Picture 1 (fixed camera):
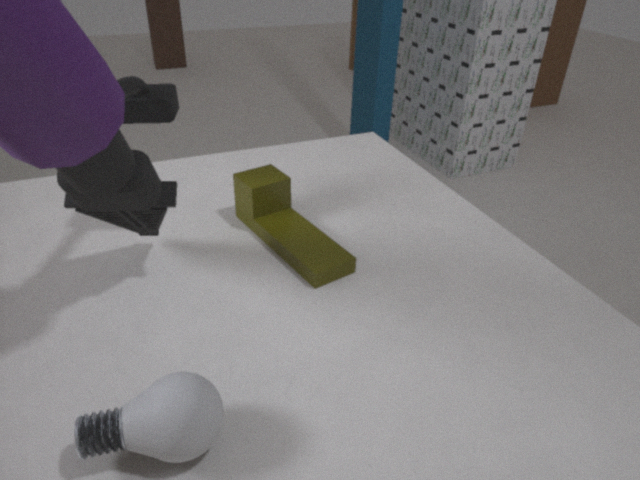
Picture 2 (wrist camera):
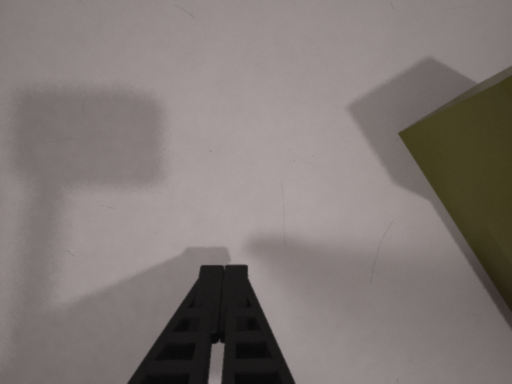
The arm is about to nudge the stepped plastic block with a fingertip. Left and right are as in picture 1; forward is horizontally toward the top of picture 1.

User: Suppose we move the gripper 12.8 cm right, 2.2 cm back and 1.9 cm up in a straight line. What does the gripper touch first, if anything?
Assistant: Nothing
